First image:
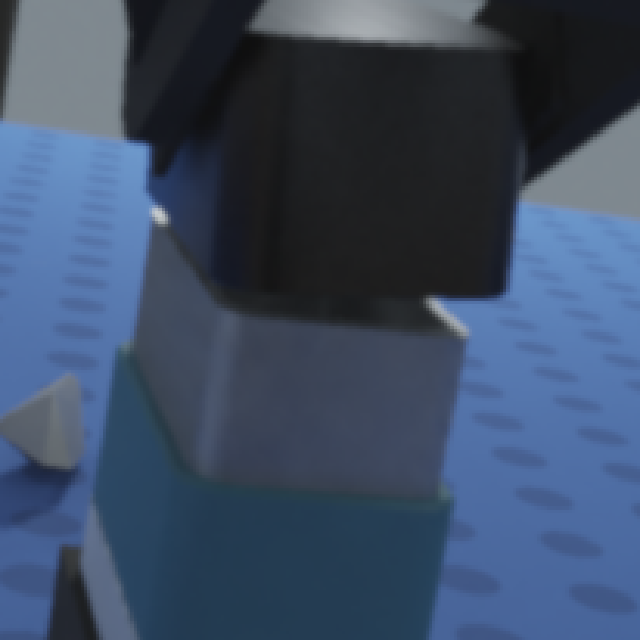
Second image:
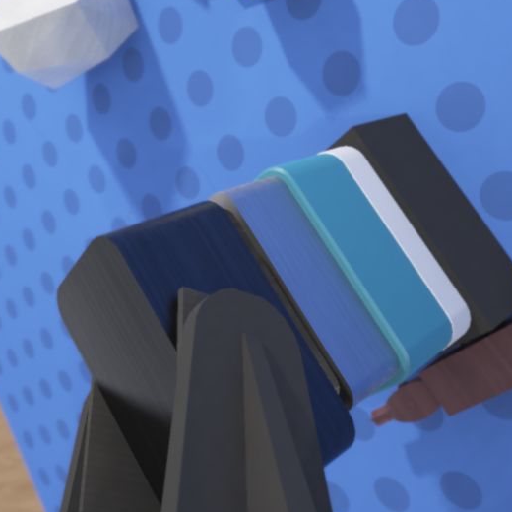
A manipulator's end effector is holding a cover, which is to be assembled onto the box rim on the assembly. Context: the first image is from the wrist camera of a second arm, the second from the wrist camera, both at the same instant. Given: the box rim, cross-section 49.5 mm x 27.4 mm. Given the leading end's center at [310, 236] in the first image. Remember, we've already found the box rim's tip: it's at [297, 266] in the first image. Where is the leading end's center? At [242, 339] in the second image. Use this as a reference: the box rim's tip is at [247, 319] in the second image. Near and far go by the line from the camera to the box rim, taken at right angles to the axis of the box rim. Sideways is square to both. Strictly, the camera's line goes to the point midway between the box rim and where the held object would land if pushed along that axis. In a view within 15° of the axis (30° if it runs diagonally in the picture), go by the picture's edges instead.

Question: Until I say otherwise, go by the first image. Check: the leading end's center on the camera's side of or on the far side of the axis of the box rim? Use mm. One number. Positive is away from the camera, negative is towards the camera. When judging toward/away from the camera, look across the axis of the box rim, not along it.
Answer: -2.9
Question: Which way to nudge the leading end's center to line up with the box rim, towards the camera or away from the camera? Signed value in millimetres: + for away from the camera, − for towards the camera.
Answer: 2.9
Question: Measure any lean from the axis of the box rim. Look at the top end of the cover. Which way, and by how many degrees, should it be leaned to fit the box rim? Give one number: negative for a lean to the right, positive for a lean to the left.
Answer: -4.4°
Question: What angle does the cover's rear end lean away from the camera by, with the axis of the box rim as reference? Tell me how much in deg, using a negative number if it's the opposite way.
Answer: -0.9
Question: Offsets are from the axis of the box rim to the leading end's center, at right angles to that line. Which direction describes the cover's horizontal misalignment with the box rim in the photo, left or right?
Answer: Right
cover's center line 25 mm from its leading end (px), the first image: [331, 15]
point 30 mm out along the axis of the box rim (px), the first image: [342, 8]
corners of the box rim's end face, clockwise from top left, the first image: [147, 205], [354, 230], [480, 341], [222, 314]
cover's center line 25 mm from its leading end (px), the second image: [145, 390]
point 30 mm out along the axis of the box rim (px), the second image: [139, 374]
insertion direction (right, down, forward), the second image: [0.72, -0.26, 0.64]
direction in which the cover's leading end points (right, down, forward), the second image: [0.76, -0.29, 0.58]
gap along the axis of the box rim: 4.3 mm
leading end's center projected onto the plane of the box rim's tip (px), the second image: [255, 331]
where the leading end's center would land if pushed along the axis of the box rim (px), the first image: [304, 273]
